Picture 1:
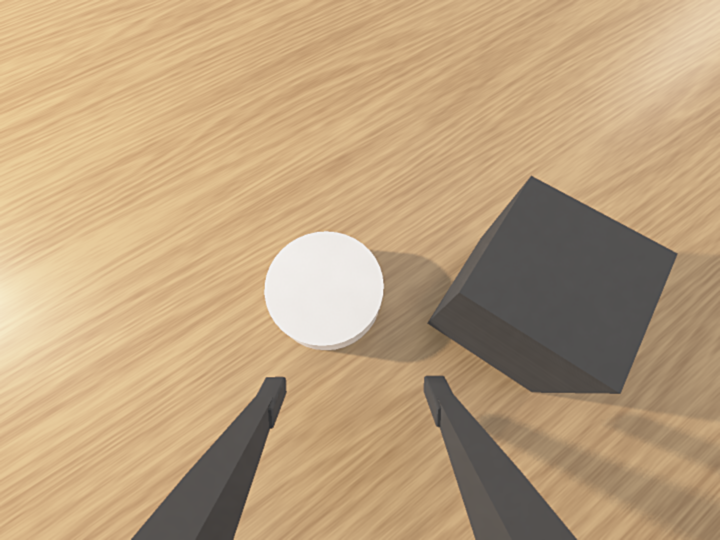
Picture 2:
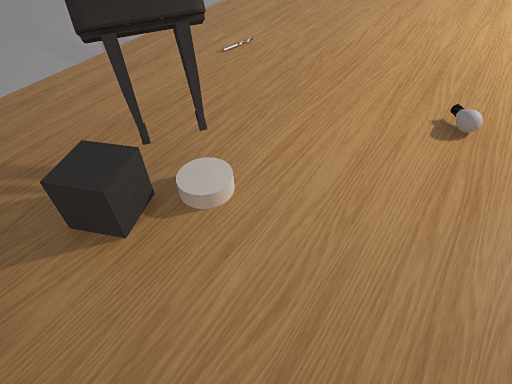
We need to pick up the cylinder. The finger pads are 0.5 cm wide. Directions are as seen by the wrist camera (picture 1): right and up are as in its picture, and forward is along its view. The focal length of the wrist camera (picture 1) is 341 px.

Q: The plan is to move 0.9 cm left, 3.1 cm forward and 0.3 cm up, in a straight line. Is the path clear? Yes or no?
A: Yes
